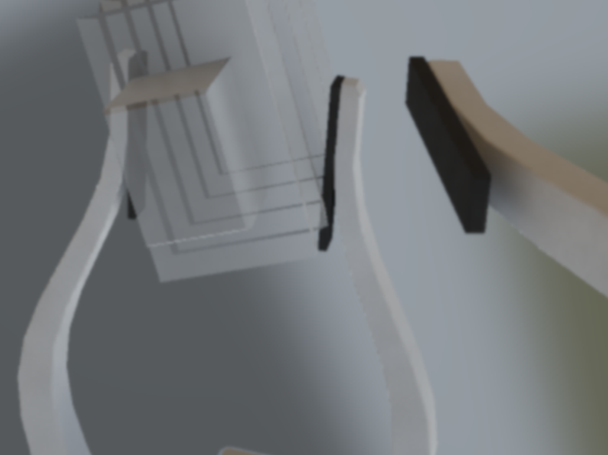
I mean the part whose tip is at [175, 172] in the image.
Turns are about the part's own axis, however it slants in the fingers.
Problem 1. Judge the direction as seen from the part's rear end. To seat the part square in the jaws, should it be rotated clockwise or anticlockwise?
Anticlockwise
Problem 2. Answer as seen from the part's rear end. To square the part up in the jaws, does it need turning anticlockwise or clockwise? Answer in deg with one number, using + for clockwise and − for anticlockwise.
-19
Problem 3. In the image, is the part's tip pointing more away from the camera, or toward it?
Toward
